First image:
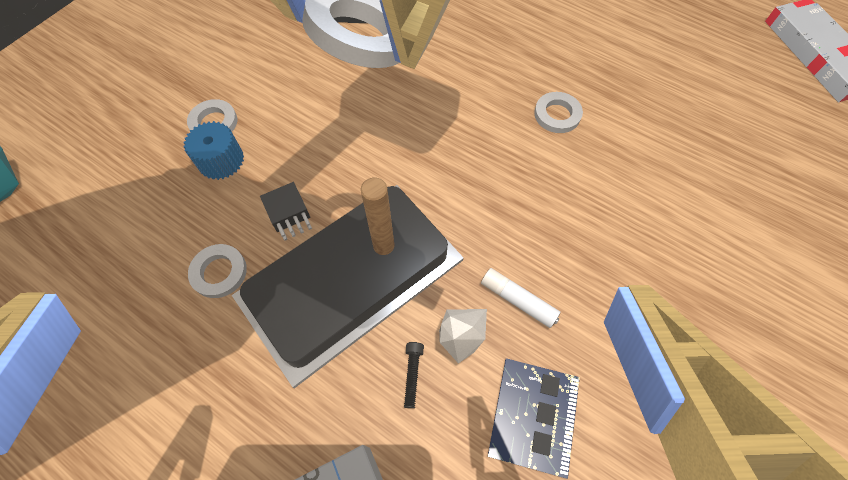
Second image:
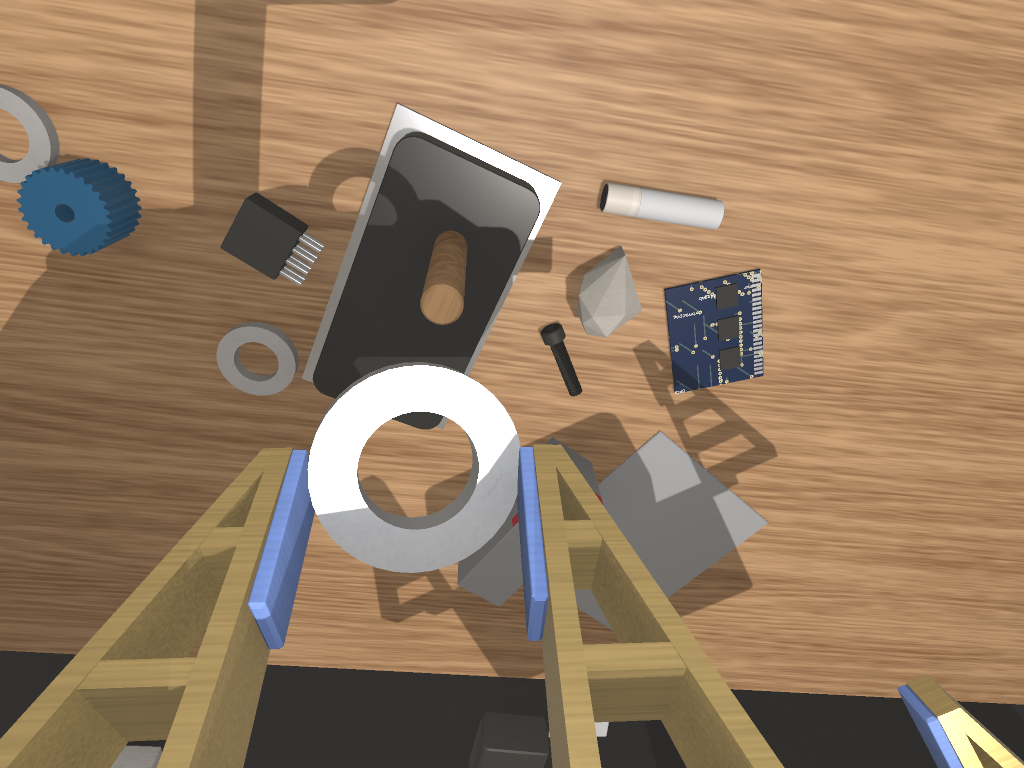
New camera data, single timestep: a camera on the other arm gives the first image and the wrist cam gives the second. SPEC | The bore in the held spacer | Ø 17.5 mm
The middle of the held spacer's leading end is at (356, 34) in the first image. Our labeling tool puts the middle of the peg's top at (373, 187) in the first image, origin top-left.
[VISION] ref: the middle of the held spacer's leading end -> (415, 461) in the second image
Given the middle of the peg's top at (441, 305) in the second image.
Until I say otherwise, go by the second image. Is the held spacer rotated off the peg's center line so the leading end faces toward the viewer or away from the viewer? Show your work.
Leading end at (415, 461)
10 mm back along its center line: (422, 480)
If it were straight, that would be at (409, 503)
The difference has a component of 21.3 px toward the viewer
At about 5.85 px/mm, that's 21.3 / 5.85 = 3.6 mm
Its back end leans asin(3.6 / 10) = 21° that way, so its leading end points away from the viewer
So: Away
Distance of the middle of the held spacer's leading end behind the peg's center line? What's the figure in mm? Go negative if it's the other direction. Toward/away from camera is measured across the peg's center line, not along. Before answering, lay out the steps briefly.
The second image: leading end at (415, 461), peg at (441, 305)
The first image: leading end at (356, 34), peg at (373, 187)
Let g be the gap along the axis, d the offset away from the second image's camera, and s the offset to the right in the second image
s ≈ -0.3 mm
In the second image it looks 24.0 mm out along the axis: 0.35 g + 0.94 d = 24.0
In the first image it looks 44.0 mm out along the axis: 0.53 g - 0.56 d - 0.64 s = 44.0
Solving: g = 78.7 mm, d = -3.8 mm
So: -3.8
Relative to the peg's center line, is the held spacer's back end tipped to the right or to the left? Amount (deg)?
Right, 8°
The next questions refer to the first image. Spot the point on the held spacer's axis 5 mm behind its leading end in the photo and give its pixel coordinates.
(360, 18)
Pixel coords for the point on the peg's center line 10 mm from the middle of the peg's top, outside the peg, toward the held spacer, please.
(371, 175)
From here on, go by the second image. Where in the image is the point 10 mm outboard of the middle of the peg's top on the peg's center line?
(439, 319)
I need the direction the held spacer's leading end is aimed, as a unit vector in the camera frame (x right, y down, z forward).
[-0.24, -0.13, 0.96]
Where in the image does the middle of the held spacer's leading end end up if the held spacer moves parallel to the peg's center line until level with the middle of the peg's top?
(442, 291)
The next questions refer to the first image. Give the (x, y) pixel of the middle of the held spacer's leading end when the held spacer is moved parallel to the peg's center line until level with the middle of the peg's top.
(379, 181)
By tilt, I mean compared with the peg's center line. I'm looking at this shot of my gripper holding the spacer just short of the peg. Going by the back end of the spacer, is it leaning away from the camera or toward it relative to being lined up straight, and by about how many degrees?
Away from the camera, 9°
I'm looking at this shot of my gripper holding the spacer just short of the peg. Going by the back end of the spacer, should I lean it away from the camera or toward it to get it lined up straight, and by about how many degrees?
Toward the camera, 9°
